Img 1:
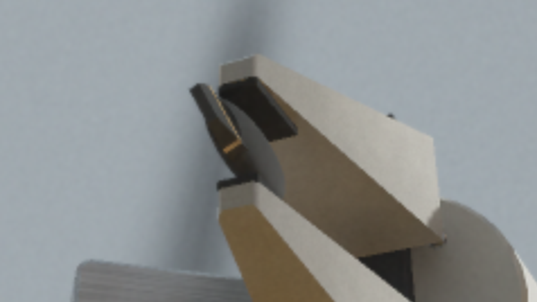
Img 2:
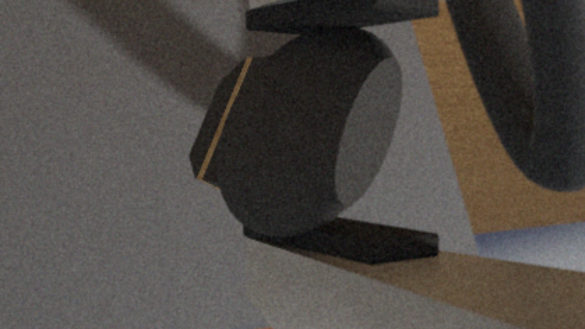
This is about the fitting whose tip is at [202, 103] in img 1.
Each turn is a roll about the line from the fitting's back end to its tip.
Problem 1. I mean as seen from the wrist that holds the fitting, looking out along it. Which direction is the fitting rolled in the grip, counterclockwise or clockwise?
Clockwise
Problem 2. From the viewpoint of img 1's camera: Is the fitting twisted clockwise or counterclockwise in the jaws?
Counterclockwise
